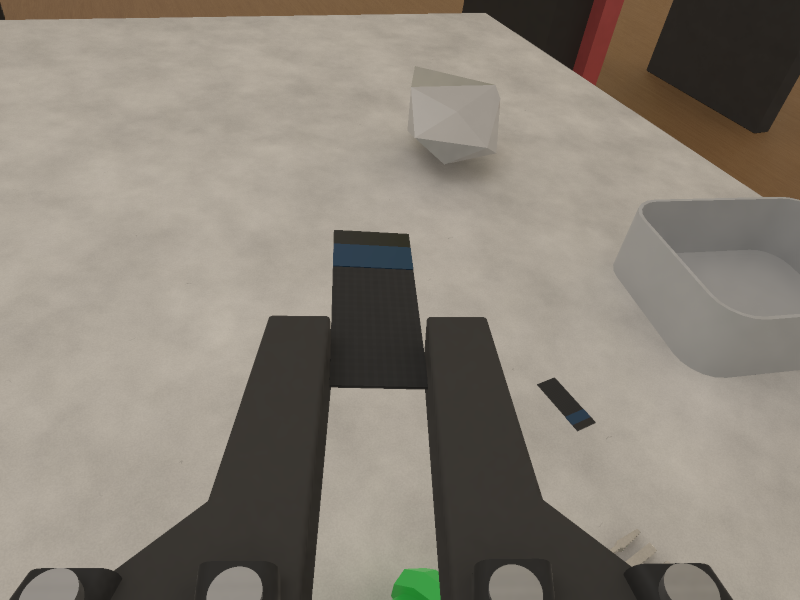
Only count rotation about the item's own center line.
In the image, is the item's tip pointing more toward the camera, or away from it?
away
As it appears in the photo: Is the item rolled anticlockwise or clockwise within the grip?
clockwise
